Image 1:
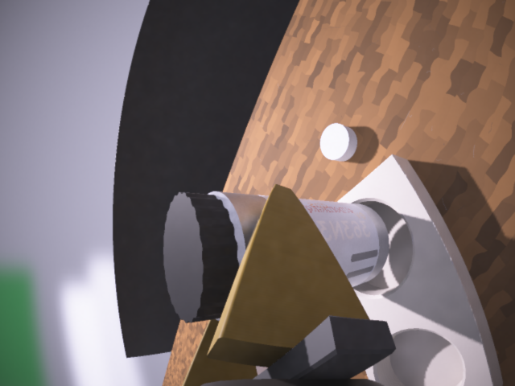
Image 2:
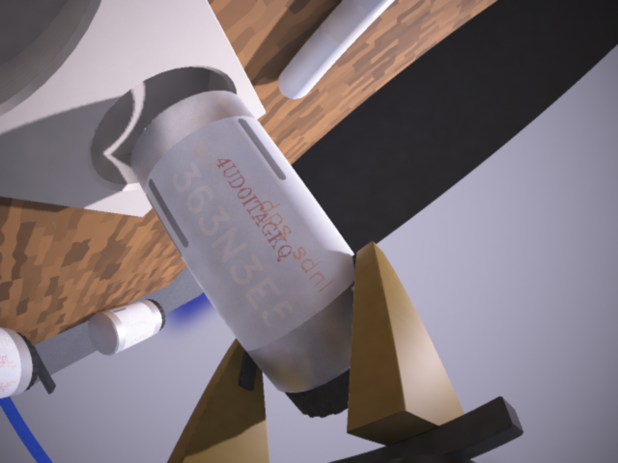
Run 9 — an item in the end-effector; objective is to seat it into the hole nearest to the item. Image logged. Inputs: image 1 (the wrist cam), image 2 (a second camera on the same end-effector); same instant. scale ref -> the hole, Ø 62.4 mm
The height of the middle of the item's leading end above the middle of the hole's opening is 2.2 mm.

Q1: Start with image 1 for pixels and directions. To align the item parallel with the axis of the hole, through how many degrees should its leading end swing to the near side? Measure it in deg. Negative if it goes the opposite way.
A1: 1
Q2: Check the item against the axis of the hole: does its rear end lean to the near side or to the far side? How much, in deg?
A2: 1° to the near side
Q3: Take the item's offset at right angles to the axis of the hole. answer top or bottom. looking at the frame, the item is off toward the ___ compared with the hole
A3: top
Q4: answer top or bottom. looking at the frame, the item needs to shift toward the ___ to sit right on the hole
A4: bottom
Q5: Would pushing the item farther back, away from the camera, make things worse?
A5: Yes
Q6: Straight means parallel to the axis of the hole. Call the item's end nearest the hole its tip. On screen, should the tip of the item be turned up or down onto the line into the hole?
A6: up
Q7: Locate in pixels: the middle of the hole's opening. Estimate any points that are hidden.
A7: (367, 249)
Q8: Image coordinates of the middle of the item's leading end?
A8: (355, 243)
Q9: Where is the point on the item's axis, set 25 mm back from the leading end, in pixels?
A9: (331, 246)
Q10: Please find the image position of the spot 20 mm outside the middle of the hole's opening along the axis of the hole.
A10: (349, 254)
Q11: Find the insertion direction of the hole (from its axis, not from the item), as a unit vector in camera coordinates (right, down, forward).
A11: [0.83, 0.03, 0.56]
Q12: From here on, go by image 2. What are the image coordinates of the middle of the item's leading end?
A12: (187, 135)
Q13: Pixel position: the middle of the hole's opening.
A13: (166, 135)
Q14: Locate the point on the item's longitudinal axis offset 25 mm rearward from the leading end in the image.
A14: (217, 183)
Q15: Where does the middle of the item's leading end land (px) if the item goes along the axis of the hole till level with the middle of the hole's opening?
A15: (185, 132)
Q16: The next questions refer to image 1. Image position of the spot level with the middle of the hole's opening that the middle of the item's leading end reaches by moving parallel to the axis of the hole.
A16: (356, 243)
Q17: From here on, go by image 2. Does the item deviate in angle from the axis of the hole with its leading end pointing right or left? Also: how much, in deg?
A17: 2° right
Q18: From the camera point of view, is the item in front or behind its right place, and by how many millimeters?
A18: Behind, 5.9 mm
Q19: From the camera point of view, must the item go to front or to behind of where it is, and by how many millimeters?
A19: To front, 5.9 mm
